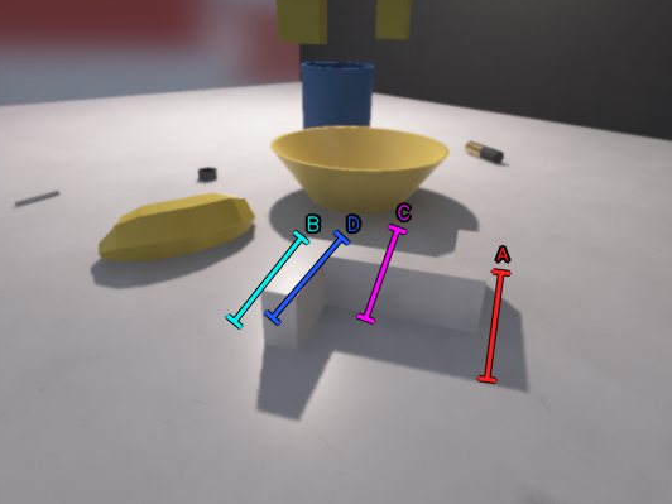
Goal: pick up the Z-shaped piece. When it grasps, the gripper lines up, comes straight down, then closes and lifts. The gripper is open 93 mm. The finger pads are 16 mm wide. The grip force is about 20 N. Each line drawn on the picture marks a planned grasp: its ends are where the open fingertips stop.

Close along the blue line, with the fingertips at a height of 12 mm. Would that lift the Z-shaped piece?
No
